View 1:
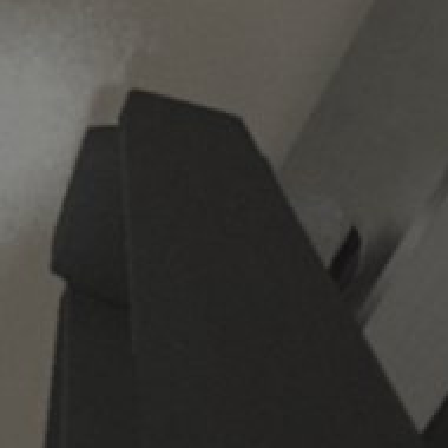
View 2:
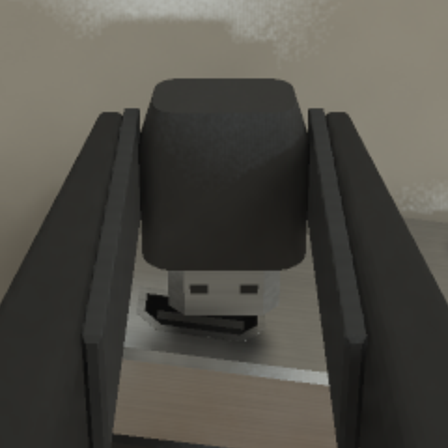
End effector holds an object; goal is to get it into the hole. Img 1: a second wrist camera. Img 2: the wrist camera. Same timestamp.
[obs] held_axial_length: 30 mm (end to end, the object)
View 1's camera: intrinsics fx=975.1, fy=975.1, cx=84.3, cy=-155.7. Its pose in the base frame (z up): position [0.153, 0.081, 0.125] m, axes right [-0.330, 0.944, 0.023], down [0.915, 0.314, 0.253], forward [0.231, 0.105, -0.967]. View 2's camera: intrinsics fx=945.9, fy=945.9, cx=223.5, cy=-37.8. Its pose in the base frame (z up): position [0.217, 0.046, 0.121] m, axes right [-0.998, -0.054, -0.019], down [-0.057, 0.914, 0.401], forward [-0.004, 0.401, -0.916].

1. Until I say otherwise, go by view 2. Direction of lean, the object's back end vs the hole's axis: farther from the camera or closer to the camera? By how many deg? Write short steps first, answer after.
If it were straight, the object would be seen about 47° from end-on
It's seen about 48° from end-on
Its back end leans 48 - 47 = 1° farther from the camera, so its tip points closer to the camera
Final answer: 1° farther
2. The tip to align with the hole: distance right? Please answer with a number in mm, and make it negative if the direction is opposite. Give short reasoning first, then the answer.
Tip at (223, 304), hole at (201, 315)
Gap along the axis ≈ 2.5 mm
Pushed straight in, it lands at (221, 318)
Its miss has a component of 20.0 px right
Scale that way ≈ 7.81 px/mm
Offset = 20.0 / 7.81 = 2.6 mm
Final answer: -2.6
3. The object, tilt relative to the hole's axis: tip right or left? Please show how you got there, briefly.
Tip at (223, 304)
30 mm back along its center line: (223, 97)
If it were straight, that would be at (263, 104)
The difference has a component of 39.7 px left
At about 8.71 px/mm, that's 39.7 / 8.71 = 4.6 mm
Its back end leans asin(4.6 / 30) = 9° that way, so its tip points right
Final answer: right
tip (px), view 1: (322, 263)
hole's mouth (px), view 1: (330, 286)
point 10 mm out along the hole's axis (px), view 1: (254, 257)
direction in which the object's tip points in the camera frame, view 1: [0.96, 0.27, 0.06]
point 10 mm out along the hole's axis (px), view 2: (212, 254)
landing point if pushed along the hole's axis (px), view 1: (341, 270)
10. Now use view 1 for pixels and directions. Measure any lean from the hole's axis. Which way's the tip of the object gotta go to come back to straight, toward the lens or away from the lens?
Away
